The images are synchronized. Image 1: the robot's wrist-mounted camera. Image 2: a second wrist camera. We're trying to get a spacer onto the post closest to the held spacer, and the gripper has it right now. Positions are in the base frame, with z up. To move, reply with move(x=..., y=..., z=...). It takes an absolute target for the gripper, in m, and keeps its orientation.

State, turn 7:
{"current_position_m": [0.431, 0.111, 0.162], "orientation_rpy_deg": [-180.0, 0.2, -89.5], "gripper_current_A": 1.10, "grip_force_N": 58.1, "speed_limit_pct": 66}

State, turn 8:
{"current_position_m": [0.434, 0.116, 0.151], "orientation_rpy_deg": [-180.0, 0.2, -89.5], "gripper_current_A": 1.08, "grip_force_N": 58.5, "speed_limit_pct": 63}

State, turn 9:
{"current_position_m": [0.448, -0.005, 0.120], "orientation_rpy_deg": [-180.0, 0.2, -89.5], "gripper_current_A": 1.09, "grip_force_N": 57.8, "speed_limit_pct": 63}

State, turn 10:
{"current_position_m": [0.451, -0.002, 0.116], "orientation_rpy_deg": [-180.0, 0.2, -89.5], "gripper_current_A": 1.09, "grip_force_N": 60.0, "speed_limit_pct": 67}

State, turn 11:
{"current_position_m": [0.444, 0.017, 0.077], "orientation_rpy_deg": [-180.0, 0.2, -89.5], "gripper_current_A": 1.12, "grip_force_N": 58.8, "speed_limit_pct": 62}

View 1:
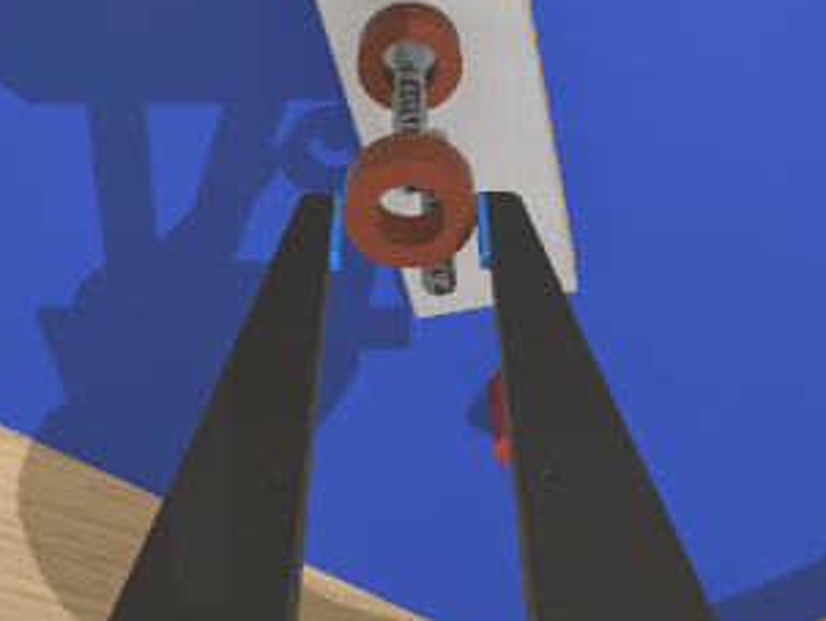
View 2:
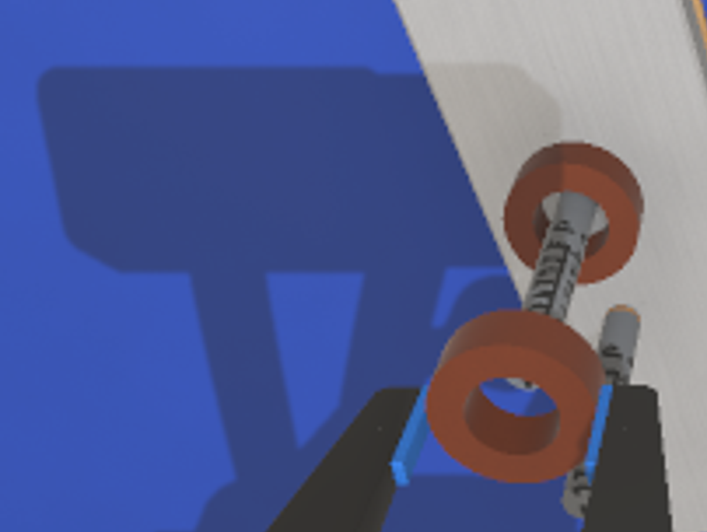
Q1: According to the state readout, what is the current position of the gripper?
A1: [0.444, 0.017, 0.077]

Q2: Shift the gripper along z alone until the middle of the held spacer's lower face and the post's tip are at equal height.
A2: move(x=0.444, y=0.017, z=0.075)
